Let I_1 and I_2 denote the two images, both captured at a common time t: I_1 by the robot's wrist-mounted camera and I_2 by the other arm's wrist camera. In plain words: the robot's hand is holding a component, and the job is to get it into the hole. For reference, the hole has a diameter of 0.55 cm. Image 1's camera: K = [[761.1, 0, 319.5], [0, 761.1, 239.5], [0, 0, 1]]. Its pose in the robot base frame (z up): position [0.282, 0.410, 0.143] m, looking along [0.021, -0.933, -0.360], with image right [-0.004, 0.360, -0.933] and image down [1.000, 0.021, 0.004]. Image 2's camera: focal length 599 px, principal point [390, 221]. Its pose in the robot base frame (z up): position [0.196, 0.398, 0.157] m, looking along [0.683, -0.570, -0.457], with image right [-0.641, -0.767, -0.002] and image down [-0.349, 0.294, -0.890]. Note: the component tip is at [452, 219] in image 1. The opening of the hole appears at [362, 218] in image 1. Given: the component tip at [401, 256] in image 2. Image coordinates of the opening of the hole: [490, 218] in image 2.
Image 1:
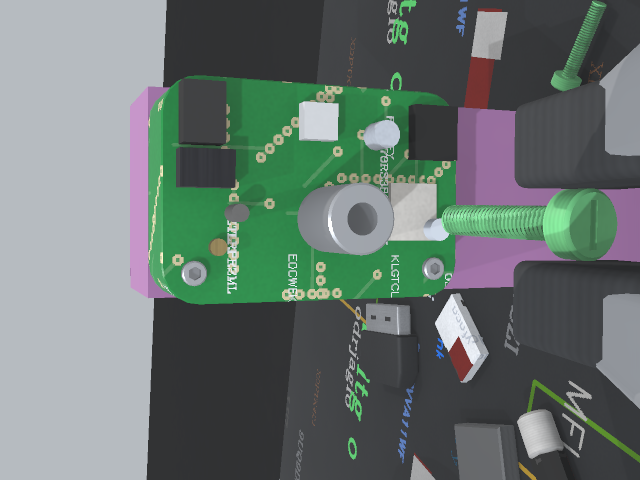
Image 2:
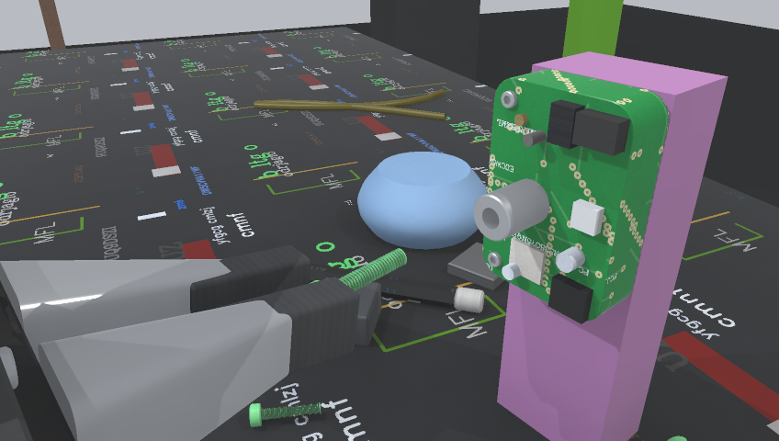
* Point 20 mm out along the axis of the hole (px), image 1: [420, 218]
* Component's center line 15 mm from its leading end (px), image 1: [533, 222]
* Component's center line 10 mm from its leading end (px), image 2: [365, 275]
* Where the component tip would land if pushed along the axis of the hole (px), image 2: [489, 218]
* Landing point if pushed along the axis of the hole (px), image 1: [362, 220]
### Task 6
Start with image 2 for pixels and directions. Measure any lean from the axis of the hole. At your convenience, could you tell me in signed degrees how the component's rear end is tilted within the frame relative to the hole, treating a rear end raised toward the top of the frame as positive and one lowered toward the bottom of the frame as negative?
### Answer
-4°
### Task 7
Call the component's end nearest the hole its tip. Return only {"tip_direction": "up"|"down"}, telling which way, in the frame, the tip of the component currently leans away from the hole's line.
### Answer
{"tip_direction": "up"}
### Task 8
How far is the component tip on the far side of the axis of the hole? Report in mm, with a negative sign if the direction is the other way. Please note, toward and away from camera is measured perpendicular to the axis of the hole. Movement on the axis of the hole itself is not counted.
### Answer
0
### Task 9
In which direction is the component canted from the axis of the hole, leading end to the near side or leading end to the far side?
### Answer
Near side
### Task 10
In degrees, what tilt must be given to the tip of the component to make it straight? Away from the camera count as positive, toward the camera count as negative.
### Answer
+5°
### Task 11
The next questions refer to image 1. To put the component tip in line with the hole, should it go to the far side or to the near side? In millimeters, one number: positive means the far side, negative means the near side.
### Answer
0
